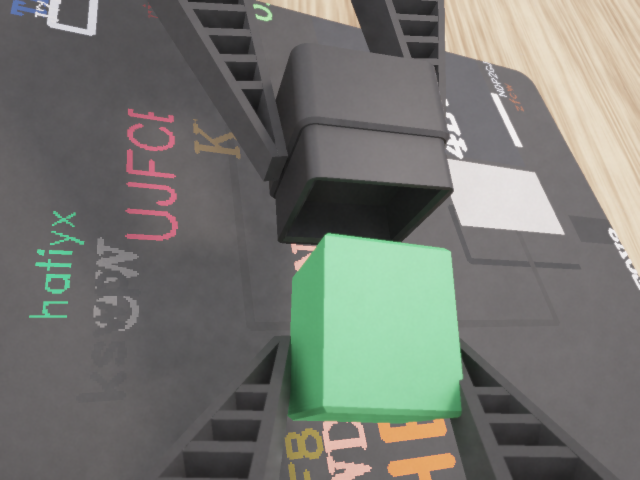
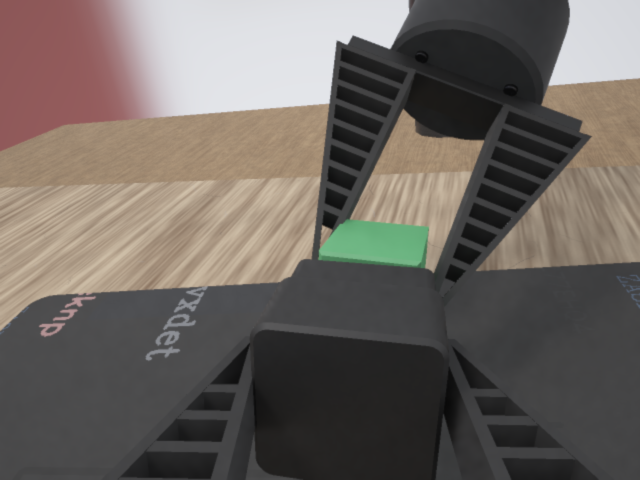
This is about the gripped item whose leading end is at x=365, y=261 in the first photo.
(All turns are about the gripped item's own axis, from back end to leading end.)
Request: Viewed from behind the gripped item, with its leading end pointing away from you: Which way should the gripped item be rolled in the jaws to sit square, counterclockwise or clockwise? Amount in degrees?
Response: 19 degrees counterclockwise

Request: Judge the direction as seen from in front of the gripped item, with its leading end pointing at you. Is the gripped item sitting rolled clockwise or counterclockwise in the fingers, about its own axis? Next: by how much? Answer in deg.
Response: 19 degrees counterclockwise

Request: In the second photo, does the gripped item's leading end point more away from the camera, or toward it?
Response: toward

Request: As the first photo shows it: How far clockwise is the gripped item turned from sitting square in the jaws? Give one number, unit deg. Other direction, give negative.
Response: 19
